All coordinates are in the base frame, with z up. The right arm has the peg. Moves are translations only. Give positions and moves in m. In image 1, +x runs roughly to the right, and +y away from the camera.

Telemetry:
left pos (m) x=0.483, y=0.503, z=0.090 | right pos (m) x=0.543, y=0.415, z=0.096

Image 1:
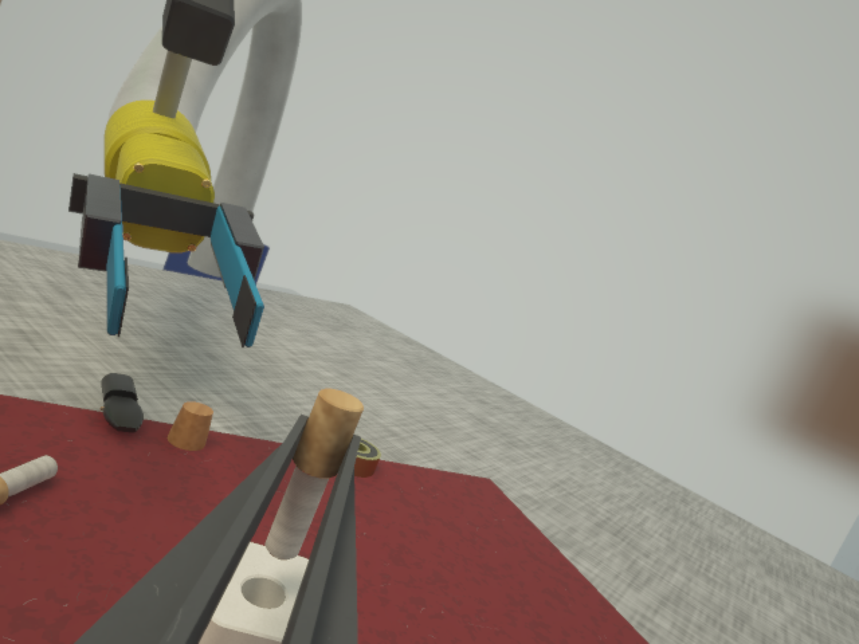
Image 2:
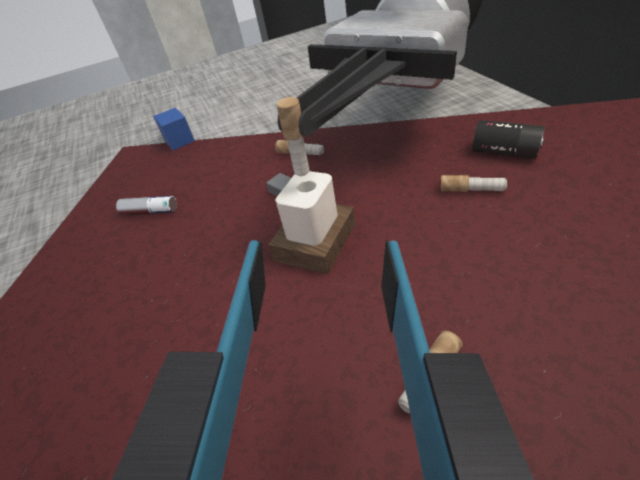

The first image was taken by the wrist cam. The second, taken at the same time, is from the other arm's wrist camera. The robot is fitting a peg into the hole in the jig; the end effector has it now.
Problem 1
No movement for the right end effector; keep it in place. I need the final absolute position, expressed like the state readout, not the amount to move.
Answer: x=0.543, y=0.415, z=0.096
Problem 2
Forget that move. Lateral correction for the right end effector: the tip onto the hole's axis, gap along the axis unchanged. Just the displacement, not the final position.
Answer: x=0.000, y=-0.002, z=0.000
